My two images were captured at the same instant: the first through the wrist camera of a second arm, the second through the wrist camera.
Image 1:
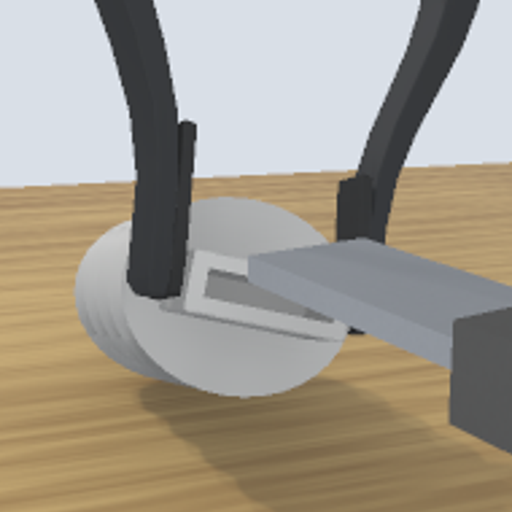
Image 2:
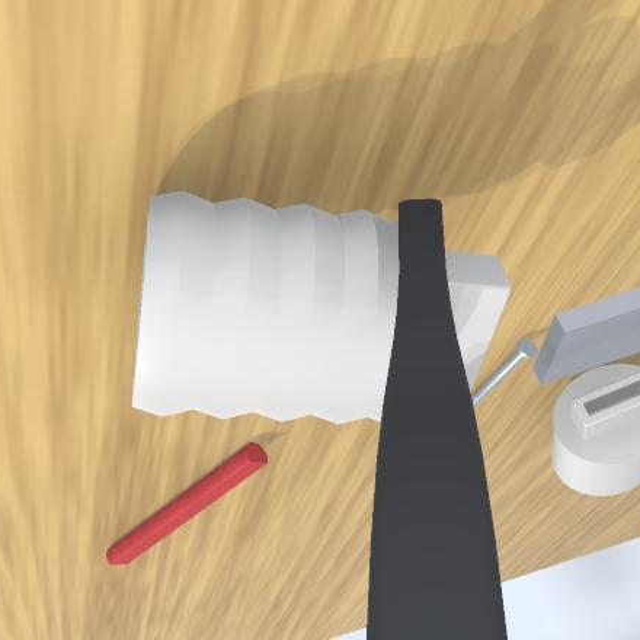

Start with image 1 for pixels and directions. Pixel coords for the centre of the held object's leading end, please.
(272, 296)
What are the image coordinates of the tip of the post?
(308, 259)
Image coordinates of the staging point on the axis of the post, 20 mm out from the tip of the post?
(232, 230)
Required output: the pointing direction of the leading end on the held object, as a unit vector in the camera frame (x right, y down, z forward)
[0.40, -0.05, -0.92]
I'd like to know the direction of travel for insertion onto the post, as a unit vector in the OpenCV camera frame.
[0.60, 0.20, -0.77]
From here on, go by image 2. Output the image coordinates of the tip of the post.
(548, 351)
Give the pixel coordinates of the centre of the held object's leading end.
(483, 328)
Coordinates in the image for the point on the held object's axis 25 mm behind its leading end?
(344, 318)
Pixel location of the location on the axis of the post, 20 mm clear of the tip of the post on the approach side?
(441, 385)
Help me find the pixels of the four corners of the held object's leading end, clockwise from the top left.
(498, 254), (513, 288), (469, 399), (457, 363)
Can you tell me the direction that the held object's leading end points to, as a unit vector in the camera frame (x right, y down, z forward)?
[0.96, 0.08, 0.25]
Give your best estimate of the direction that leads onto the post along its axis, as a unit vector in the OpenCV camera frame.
[0.94, -0.27, 0.22]
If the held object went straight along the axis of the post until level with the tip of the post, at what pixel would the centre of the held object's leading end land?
(528, 314)
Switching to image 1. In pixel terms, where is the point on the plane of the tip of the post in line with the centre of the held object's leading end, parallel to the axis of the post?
(306, 311)
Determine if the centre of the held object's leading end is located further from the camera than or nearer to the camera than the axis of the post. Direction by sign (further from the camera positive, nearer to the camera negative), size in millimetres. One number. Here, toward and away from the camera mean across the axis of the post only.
3.4
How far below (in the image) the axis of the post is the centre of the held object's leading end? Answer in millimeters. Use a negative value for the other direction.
6.9
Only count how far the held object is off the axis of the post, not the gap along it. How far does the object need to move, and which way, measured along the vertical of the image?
6.9 mm toward the top
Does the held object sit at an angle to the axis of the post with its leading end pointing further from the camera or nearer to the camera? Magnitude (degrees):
19° nearer
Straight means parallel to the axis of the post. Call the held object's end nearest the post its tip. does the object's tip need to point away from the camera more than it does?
yes
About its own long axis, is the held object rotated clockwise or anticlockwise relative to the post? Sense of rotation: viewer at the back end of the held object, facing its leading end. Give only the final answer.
Anticlockwise
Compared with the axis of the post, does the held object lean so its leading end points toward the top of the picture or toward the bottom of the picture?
Up
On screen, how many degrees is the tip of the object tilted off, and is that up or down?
9°, up
